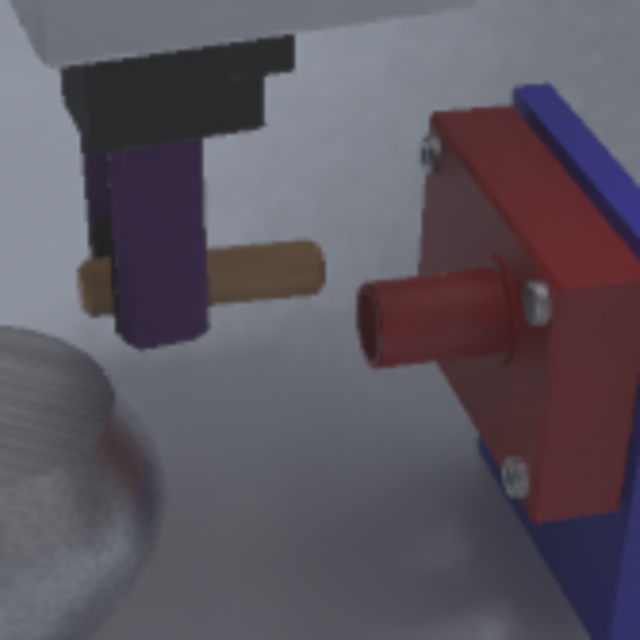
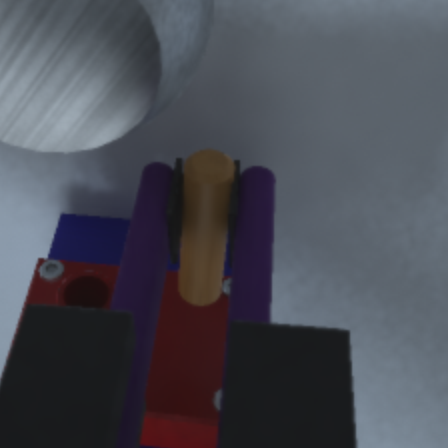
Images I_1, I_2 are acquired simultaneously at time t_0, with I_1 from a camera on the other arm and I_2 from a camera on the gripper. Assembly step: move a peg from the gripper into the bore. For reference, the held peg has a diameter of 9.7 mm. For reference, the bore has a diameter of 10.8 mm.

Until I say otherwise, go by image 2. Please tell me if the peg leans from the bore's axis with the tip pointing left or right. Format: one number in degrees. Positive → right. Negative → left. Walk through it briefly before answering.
Tip at [199, 291]
30 mm back along its center line: [206, 201]
If it were straight, that would be at [202, 200]
The difference has a component of 4.2 px right
At about 4.99 px/mm, that's 4.2 / 4.99 = 0.8 mm
Its tail end leans asin(0.8 / 30) = 2° that way, so its tip points left
Answer: -2
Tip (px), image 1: [320, 266]
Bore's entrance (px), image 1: [368, 326]
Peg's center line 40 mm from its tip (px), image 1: [85, 289]
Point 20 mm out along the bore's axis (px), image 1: [245, 340]
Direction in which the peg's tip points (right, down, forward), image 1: [0.96, -0.12, 0.25]
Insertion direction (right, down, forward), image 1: [0.95, -0.13, 0.28]
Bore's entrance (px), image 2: [86, 294]
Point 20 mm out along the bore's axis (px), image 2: [78, 237]
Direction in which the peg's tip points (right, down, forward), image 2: [0.03, 0.72, 0.69]
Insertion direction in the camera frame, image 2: [0.06, 0.73, 0.69]
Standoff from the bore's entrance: 0.2 mm
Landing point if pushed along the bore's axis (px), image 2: [199, 292]
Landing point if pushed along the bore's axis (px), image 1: [322, 266]
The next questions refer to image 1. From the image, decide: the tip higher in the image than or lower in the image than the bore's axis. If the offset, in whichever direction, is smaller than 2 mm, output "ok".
Higher
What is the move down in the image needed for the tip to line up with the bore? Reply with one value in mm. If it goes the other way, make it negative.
10.6
